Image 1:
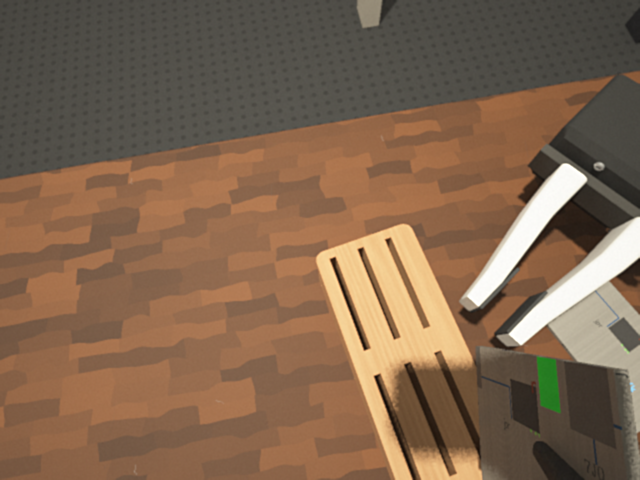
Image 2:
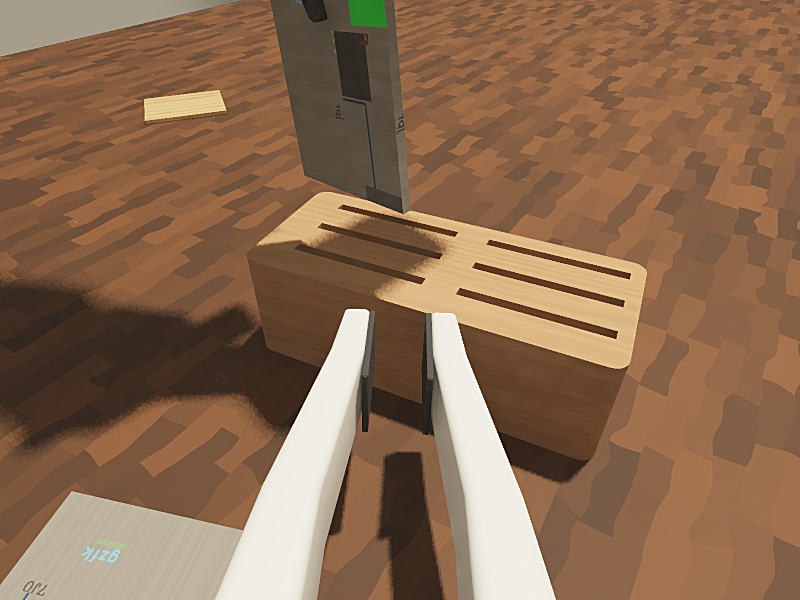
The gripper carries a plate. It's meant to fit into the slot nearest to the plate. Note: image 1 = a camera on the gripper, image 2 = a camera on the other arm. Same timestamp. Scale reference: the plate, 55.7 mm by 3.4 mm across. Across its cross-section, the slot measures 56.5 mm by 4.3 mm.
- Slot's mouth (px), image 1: (460, 404)
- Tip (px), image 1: (482, 410)
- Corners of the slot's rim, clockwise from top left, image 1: (433, 352), (441, 350), (489, 460), (481, 463)
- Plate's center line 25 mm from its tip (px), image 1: (507, 425)
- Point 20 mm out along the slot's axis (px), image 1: (473, 407)
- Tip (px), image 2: (353, 192)
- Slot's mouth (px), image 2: (357, 263)
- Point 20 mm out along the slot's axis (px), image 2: (354, 219)
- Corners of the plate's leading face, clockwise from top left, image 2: (304, 176), (311, 173), (410, 211), (403, 214)
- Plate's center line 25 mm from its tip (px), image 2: (342, 121)
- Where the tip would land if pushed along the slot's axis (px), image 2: (357, 263)
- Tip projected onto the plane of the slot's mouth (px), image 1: (460, 404)
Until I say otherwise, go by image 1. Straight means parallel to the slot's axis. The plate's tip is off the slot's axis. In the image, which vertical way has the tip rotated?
Up
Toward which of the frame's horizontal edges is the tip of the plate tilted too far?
Toward the top edge
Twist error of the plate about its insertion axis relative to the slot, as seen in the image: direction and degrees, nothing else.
clockwise 22°
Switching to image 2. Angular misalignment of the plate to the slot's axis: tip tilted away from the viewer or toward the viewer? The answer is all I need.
Toward
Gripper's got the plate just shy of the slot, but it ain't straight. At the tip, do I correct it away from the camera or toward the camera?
Away
